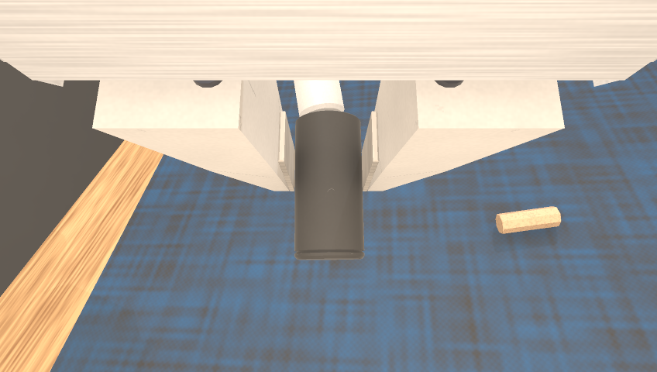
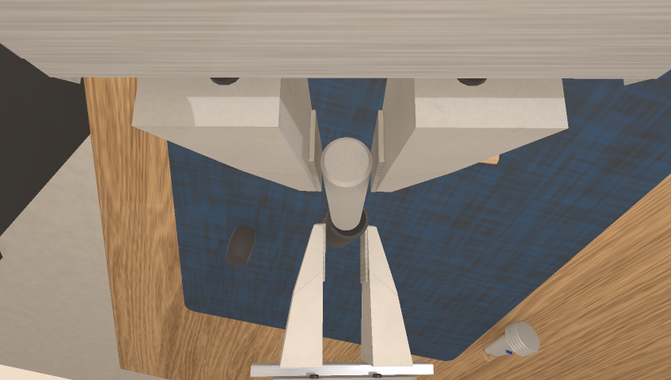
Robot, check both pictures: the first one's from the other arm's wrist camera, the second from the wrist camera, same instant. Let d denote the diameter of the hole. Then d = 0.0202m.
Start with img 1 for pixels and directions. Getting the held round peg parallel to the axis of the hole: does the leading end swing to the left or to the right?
Left

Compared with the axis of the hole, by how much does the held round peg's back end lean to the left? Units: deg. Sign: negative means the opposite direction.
9

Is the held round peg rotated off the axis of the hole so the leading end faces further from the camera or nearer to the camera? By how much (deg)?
0°
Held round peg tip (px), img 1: (322, 116)
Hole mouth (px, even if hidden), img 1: (328, 122)
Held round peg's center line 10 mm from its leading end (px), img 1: (318, 91)
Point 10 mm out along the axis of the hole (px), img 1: (327, 97)
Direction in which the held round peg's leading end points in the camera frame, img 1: [0.16, 0.97, -0.20]
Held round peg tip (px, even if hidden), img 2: (345, 215)
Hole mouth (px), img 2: (348, 218)
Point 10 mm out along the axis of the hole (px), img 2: (351, 215)
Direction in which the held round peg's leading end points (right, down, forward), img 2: [0.02, 0.24, 0.97]
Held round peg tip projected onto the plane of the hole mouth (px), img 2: (345, 216)
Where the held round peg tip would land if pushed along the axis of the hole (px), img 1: (322, 123)

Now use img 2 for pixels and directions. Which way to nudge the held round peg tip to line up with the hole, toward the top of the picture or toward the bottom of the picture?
Down

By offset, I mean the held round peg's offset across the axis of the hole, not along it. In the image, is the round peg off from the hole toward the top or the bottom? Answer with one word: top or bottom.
top

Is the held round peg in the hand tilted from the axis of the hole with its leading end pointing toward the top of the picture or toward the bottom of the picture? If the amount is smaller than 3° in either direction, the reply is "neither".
neither
